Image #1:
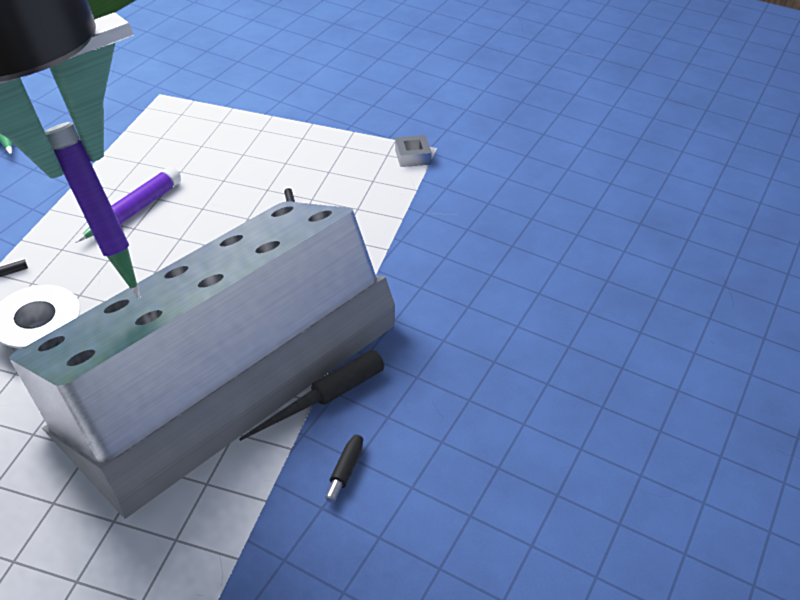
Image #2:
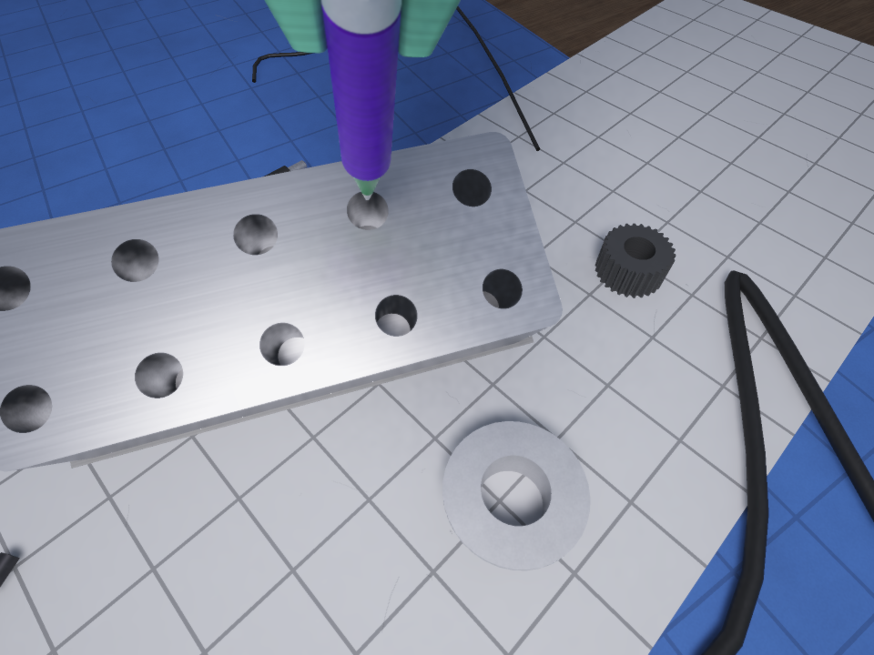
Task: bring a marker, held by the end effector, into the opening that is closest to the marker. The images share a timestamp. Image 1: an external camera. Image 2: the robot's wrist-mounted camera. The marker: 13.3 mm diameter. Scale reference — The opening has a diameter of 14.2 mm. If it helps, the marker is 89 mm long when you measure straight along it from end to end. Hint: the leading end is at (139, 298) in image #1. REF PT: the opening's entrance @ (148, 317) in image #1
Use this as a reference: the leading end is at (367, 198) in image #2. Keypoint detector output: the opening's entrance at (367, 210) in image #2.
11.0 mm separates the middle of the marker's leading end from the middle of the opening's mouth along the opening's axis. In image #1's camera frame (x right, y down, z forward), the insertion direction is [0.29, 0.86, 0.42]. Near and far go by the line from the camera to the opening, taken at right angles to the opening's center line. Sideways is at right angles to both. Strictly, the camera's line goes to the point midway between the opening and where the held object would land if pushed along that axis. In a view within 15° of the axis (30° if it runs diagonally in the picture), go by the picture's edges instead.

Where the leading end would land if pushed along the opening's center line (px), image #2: (367, 211)
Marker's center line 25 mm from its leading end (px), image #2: (366, 160)
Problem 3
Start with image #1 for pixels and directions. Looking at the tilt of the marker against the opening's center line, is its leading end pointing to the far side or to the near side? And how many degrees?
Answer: 0°
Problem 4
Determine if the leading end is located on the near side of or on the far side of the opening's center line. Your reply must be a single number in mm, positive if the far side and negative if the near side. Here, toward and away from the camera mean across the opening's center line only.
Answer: 0.4
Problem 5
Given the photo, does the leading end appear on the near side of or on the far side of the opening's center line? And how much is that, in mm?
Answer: Far side, 0.4 mm
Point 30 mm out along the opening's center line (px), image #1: (123, 264)
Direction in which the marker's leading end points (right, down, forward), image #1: [0.29, 0.86, 0.42]
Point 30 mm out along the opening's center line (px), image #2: (366, 169)
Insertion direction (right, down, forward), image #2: [-0.12, 0.16, 0.98]
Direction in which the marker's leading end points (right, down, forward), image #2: [-0.12, 0.16, 0.98]
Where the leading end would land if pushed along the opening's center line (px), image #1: (148, 317)
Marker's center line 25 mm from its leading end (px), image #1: (117, 253)
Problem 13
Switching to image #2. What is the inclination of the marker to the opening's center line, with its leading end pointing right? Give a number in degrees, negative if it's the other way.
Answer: 0
